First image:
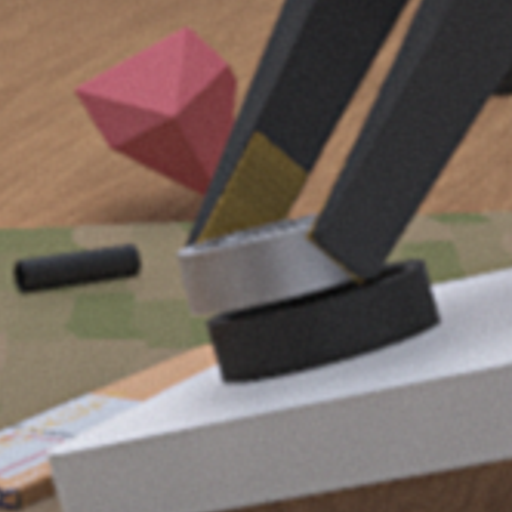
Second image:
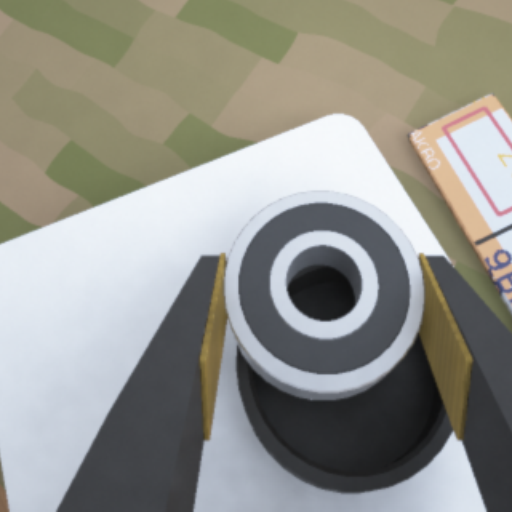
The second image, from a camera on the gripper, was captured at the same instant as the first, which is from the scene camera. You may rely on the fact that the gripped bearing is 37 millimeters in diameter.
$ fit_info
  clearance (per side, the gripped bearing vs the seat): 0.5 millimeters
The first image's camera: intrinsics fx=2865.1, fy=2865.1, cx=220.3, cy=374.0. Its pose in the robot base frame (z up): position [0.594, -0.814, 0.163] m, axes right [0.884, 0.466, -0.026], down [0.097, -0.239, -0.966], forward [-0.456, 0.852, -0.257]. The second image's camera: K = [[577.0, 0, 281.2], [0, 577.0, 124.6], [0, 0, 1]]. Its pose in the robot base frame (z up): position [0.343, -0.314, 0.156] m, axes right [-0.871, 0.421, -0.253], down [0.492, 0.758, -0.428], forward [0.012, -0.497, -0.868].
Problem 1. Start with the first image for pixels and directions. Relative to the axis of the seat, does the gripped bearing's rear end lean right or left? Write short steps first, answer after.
Leading end at (285, 290)
10 mm back along its center line: (272, 238)
If it were straight, that would be at (271, 239)
The difference has a component of 1.5 px right
At about 5.29 px/mm, that's 1.5 / 5.29 = 0.3 mm
Its rear end leans asin(0.3 / 10) = 2° that way, so its leading end points left
=> right
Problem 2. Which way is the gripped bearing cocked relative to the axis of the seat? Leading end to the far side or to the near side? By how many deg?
1° to the near side
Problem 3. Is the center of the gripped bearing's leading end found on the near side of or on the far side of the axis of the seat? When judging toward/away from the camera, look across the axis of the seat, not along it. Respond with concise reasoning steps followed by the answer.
The first image: leading end at (285, 290), seat at (314, 291)
The second image: leading end at (320, 298), seat at (349, 357)
Let g be the gap along the axis, d the offset away from the first image's camera, and s the offset to the right in the first image
s ≈ -5.3 mm
In the first image it looks 1.8 mm out along the axis: 0.99 g + 0.1 d = 1.8
In the second image it looks -9.9 mm across the axis (right is positive): 0.99 d - 0.12 s = -9.9
Solving: g = 2.9 mm, d = -10.6 mm
=> near side
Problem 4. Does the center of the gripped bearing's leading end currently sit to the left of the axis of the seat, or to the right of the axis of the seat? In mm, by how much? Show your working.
Leading end at (285, 290), seat at (314, 291)
Gap along the axis ≈ 2.9 mm
Pushed straight in, it lands at (289, 304)
Its miss has a component of 27.7 px left
Scale that way ≈ 5.22 px/mm
Offset = 27.7 / 5.22 = 5.3 mm
=> 5.3 mm left
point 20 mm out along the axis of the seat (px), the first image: (287, 192)
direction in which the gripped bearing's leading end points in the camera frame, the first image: [0.24, 0.96, 0.10]
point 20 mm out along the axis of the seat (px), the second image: (361, 332)
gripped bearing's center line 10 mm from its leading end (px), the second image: (323, 284)
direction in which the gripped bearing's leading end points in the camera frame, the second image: [0.00, 0.52, 0.86]
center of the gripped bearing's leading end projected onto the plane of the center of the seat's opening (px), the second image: (319, 303)
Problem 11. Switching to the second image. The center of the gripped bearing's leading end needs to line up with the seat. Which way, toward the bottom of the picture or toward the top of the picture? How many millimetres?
10.6 mm down
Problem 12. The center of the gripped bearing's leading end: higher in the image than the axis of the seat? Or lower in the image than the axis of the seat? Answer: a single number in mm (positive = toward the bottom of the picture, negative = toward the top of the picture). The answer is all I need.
-10.6
